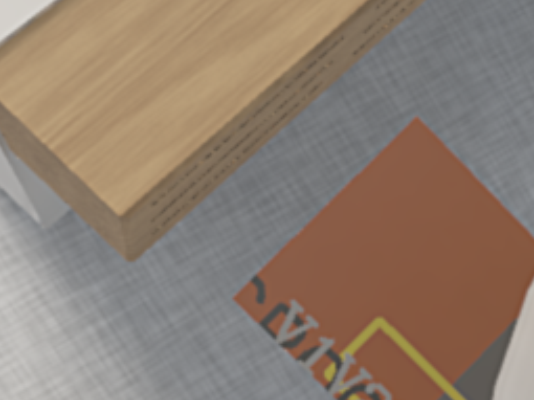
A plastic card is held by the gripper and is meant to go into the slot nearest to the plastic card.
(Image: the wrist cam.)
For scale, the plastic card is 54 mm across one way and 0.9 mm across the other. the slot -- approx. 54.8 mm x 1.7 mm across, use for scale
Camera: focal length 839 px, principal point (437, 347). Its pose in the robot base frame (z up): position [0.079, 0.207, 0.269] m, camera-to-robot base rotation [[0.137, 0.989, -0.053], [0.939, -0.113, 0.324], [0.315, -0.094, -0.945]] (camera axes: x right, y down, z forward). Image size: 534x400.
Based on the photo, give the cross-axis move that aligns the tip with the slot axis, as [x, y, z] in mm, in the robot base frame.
[-1.1, 1.4, -0.1]
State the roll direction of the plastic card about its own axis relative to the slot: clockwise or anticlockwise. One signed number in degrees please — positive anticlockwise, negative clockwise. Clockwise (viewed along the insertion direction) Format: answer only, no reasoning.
11
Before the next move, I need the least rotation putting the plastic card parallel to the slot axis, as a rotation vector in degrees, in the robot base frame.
[-2, 2, 0]
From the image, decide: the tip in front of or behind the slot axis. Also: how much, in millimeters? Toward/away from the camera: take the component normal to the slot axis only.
Can't tell exactly from this view: somewhere between 4.0 mm in front and 6.0 mm behind. A closer look or another angle would help.
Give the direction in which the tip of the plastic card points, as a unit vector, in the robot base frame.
[-0.78, -0.62, -0.05]
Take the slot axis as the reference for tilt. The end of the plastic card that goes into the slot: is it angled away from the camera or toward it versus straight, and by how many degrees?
Away from the camera, 3°
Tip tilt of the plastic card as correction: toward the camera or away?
As correction, the tip should be tilted 3° toward the camera.
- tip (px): (325, 205)
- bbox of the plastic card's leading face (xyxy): [236, 120, 412, 293]
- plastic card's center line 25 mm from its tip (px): (411, 291)
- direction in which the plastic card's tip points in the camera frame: [-0.70, -0.70, -0.12]
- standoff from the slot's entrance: 22.7 mm
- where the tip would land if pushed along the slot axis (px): (245, 123)
